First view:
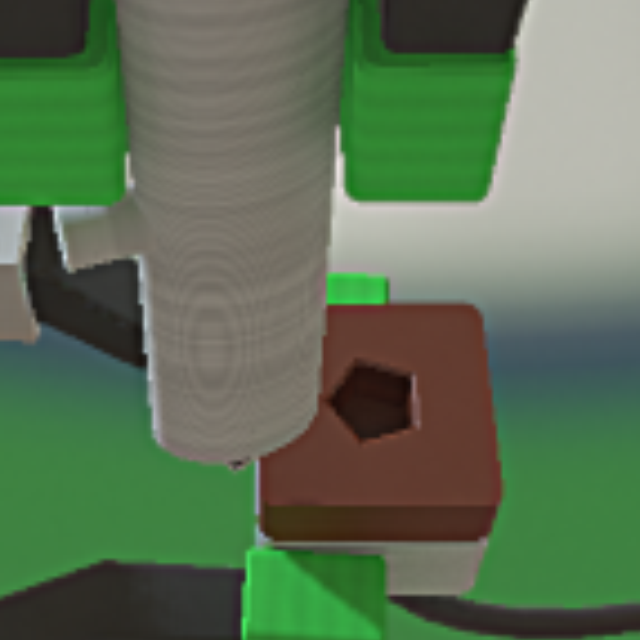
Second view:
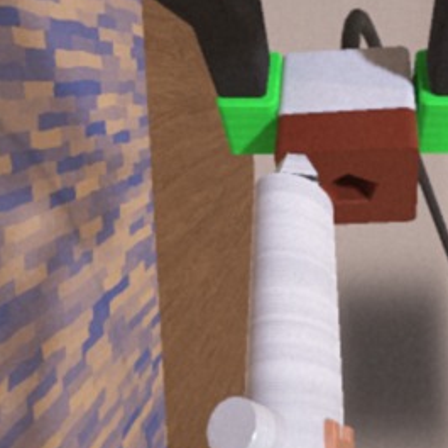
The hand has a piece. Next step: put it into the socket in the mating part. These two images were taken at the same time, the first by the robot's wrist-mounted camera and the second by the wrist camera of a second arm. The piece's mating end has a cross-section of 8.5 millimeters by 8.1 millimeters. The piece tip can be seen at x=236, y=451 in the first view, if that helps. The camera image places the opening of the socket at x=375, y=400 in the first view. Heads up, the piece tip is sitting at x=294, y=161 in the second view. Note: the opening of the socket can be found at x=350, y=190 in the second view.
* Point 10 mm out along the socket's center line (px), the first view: x=382, y=350
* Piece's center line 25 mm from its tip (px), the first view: x=235, y=304
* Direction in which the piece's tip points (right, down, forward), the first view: [0.02, 0.64, 0.77]
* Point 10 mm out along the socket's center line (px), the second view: x=351, y=241
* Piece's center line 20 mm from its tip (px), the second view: x=294, y=284
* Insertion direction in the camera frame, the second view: [0.01, -0.81, 0.58]
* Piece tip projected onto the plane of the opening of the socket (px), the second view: x=295, y=143
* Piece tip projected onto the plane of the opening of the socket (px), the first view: x=236, y=467
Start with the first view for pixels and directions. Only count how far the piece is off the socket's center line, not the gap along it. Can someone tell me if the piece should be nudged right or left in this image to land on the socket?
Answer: It should be nudged right.
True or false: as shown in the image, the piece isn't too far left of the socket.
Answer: False
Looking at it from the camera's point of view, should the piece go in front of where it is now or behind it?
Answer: behind
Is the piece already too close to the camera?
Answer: Yes
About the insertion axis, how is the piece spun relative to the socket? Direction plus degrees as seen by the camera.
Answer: CCW 17°
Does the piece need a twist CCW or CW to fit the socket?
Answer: It needs a 17° twist CW.
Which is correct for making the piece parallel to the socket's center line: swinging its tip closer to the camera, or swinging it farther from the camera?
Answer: Farther
